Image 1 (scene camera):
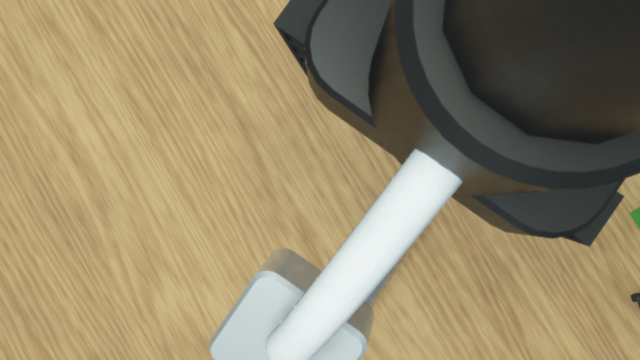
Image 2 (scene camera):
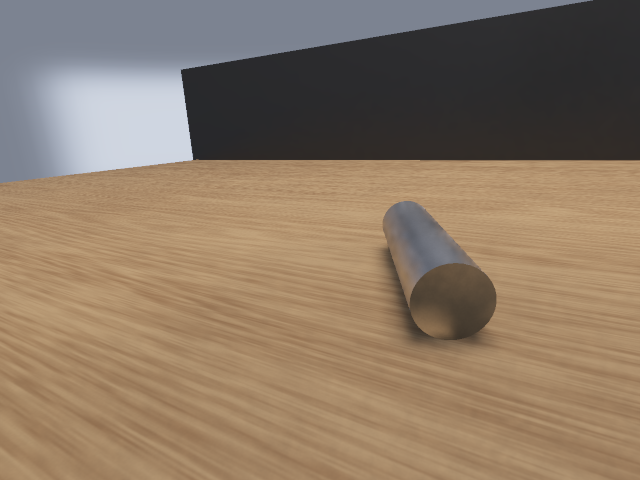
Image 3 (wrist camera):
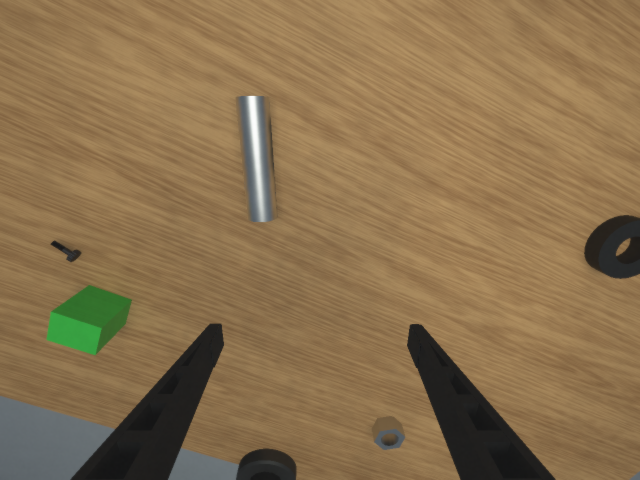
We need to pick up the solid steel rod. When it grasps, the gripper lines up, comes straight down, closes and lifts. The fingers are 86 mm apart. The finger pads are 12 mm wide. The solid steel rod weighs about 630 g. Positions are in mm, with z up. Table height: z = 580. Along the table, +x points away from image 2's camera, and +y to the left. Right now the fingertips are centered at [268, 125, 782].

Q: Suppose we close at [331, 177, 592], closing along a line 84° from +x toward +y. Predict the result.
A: It's held firmly, and lifts cleanly.
